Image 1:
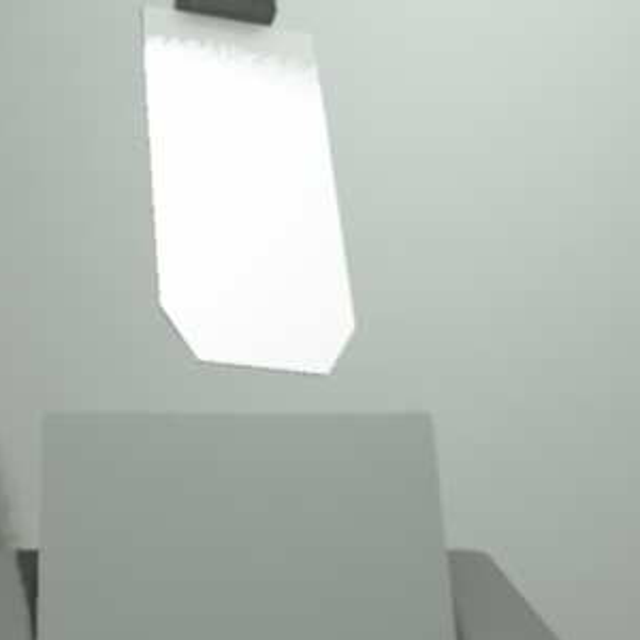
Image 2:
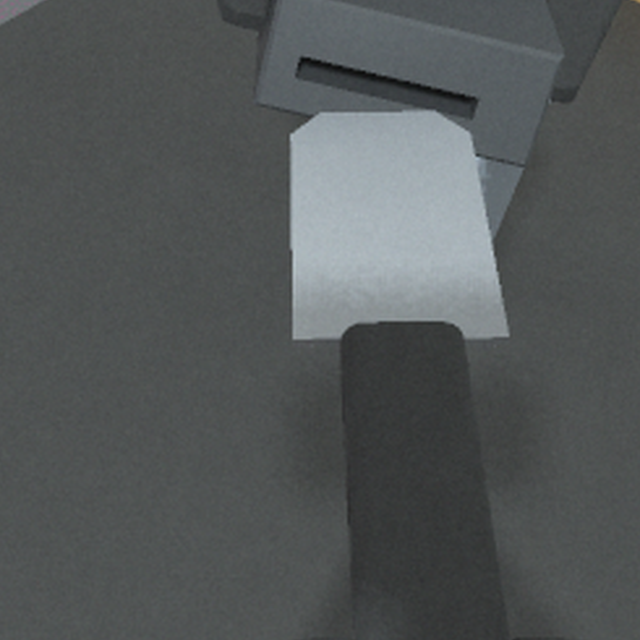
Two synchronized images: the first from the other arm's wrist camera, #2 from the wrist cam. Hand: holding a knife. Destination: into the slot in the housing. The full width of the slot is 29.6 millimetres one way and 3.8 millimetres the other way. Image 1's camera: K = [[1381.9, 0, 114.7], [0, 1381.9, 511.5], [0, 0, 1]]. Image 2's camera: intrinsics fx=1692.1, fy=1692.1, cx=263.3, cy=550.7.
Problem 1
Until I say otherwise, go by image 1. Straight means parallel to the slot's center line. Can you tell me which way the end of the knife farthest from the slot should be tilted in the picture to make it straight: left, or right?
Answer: Right
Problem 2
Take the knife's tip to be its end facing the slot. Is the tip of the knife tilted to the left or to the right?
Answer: The tip is tilted to the right.
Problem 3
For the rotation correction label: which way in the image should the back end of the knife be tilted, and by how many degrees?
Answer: Right, 2.5°
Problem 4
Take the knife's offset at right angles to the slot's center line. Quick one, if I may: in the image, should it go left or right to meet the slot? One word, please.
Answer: left
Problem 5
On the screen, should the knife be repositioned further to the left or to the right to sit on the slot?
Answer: It should be repositioned further to the left.
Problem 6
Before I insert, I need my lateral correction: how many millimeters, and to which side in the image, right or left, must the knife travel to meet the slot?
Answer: 1.9 mm, left
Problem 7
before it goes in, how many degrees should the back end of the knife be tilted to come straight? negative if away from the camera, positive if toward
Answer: +4.0°
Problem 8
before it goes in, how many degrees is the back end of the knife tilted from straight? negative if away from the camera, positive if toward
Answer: -4.0°
